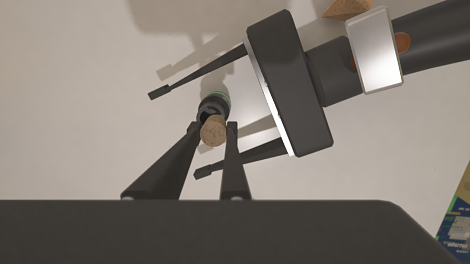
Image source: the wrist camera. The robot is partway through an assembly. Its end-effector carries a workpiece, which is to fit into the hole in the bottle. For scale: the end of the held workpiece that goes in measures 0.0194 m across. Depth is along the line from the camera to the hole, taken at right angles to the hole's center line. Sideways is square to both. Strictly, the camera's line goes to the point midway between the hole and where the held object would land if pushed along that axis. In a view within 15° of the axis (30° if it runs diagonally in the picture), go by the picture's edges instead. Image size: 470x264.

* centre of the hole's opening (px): [209, 119]
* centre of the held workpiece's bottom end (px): [216, 124]
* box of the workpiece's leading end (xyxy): [205, 114, 226, 134]
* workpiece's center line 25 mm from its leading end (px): [213, 134]
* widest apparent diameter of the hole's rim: 20 px
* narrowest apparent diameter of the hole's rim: 19 px

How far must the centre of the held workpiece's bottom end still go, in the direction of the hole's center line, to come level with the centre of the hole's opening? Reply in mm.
Can't tell exactly at this size: roughly 17 to 41 mm. A closer look would help.
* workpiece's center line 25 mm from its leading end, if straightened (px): [212, 134]
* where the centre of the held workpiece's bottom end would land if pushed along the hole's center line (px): [219, 116]

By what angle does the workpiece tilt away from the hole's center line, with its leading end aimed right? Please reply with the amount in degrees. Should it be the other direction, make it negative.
-2

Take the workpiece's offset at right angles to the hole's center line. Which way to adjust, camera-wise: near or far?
Far.
